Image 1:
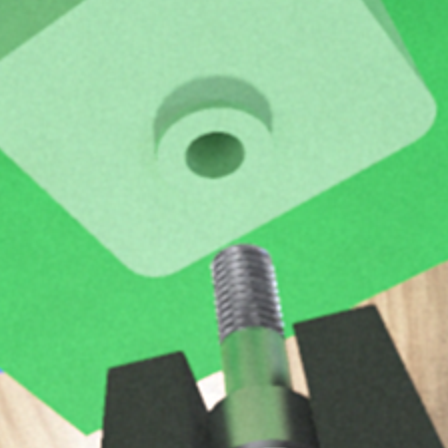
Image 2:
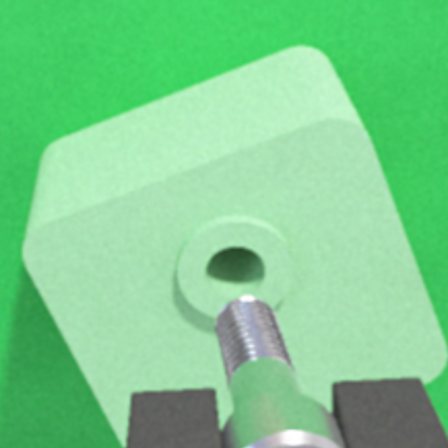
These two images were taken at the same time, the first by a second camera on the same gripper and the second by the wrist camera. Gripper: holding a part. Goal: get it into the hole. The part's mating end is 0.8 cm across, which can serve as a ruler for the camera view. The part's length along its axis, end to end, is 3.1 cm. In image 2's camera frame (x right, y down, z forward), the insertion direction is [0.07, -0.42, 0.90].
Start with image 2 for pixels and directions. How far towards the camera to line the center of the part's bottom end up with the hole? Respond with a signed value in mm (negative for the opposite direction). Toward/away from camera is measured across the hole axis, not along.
-3.6

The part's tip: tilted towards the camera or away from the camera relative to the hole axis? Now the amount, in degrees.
Away, 1.6 degrees

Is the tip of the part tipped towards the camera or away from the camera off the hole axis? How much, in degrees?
Away, 1.6 degrees

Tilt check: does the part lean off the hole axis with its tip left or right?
Left

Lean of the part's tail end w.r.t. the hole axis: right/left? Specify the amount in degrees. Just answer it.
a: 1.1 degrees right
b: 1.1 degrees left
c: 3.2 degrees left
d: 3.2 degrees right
d
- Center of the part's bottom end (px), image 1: (241, 262)
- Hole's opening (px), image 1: (215, 155)
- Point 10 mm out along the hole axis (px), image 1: (224, 201)
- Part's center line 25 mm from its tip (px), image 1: (264, 429)
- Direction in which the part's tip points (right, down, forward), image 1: [0.06, -0.63, 0.78]
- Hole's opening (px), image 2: (235, 272)
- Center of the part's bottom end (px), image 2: (245, 321)
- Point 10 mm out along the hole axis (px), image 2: (241, 310)
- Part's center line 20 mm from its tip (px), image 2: (272, 418)
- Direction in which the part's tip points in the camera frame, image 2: [0.02, -0.39, 0.92]
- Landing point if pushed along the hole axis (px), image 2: (232, 250)
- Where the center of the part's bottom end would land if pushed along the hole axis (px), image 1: (223, 173)

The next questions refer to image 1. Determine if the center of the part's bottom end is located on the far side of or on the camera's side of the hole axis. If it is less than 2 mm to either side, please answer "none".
Far side

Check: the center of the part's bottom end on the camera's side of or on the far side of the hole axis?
Far side

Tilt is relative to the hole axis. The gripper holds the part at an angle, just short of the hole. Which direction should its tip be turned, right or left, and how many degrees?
Left, 2.7 degrees

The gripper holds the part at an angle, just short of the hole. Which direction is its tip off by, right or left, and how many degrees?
Right, 2.7 degrees
